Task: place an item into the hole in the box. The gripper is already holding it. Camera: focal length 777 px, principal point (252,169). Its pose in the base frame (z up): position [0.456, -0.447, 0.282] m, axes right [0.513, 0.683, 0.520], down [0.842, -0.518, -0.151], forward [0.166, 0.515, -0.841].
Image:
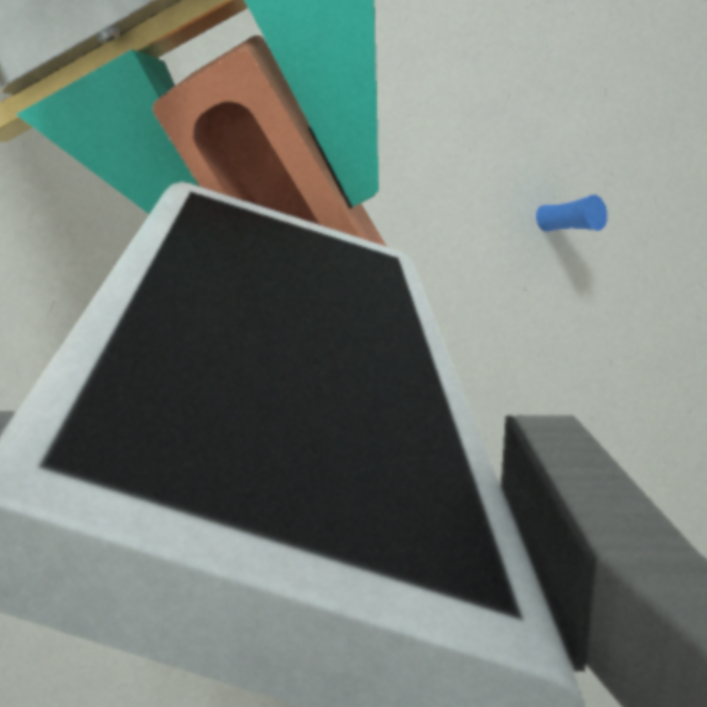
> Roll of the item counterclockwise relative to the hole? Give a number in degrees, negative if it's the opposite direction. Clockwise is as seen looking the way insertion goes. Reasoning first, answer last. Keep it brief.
Across its tip, its midline runs from (164,201) to (409,279)
Matched to the hole, that would run from (219,131) to (350,343)
So it's rolled about 41° counterclockwise
=> 41
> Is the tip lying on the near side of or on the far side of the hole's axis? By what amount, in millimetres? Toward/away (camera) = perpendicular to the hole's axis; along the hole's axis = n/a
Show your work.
Tip at (286,240), hole at (280,221)
Gap along the axis ≈ 7.6 mm
Pushed straight in, it lands at (287,229)
Its miss has a component of 6.9 px to the far side
Scale that way ≈ 4.46 px/mm
Offset = 6.9 / 4.46 = 1.5 mm
=> Far side, 1.5 mm
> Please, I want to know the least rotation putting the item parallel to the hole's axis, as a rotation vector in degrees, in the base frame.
[0, 0, 0]
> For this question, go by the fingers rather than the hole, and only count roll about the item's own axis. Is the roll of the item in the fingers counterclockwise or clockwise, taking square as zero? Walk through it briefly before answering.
Across its tip, its midline runs from (164,201) to (409,279)
Square in the fingers, that would run from (159,238) to (416,242)
So it's rolled about 18° clockwise
=> Clockwise
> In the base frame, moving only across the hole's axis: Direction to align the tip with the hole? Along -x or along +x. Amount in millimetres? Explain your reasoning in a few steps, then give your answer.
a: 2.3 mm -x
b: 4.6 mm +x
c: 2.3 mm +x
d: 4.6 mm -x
Move right ≈ -1.7 mm, along [0.57, 0.61, 0.54]
Move to the far side ≈ -1.6 mm, along [0.82, -0.43, -0.38]
x: -1.7 × 0.57 + -1.6 × 0.82 = -2.3 mm
=> a
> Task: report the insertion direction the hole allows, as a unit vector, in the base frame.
[0.00, 0.66, -0.75]
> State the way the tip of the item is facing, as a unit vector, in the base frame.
[0.00, 0.66, -0.75]
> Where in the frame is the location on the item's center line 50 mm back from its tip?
(279,352)
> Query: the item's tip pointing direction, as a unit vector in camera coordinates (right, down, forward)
[0.07, -0.23, 0.97]
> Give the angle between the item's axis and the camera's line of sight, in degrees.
19°
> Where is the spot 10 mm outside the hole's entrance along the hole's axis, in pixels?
(278,236)
